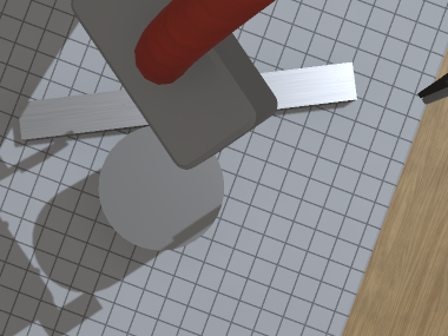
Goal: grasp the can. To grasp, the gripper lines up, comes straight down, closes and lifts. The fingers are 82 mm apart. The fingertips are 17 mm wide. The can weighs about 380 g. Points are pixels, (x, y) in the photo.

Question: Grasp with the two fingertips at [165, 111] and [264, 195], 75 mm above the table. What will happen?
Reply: A finger catches its edge, and pushes it aside.
